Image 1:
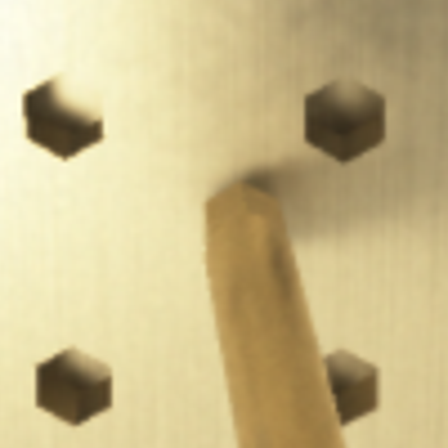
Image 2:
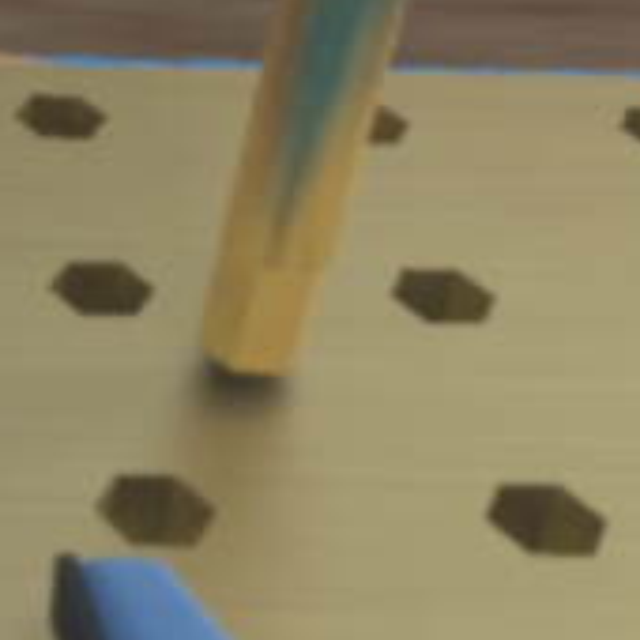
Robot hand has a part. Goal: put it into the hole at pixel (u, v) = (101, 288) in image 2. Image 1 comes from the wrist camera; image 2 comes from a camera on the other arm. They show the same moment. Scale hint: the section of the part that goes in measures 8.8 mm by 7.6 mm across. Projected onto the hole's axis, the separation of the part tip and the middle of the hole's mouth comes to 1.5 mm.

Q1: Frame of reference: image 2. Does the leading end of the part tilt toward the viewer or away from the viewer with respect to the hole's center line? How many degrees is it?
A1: Toward, 6.5°

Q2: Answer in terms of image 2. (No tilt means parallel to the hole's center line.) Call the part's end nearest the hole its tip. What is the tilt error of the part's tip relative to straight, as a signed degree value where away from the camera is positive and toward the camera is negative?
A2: -6.5°

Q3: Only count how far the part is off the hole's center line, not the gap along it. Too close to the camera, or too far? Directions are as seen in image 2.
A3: Too close.

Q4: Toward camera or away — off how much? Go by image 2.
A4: 7.3 mm toward the camera.

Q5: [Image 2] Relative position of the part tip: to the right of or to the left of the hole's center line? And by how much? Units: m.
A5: Right, 0.0125 m

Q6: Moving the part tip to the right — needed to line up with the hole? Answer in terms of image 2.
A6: No

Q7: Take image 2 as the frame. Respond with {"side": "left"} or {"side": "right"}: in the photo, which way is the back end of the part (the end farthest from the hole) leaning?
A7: {"side": "right"}

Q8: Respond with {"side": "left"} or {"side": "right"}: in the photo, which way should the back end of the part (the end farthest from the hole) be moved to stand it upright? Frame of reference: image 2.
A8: {"side": "left"}

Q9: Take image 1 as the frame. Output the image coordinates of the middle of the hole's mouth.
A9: [344, 119]

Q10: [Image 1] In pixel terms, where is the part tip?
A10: [240, 219]

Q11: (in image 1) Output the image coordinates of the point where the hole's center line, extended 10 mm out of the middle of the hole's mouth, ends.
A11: [347, 146]

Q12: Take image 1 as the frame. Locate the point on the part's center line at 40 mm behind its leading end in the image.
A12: [278, 391]

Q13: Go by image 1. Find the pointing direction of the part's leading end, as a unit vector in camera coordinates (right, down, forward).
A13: [-0.13, -0.49, 0.86]

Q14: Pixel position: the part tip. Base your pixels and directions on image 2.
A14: [247, 352]

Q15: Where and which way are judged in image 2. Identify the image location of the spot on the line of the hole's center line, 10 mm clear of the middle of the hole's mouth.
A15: [117, 189]

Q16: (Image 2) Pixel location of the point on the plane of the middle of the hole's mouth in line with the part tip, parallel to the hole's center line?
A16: [244, 366]

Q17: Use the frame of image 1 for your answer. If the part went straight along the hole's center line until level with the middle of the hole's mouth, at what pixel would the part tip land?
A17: [241, 215]
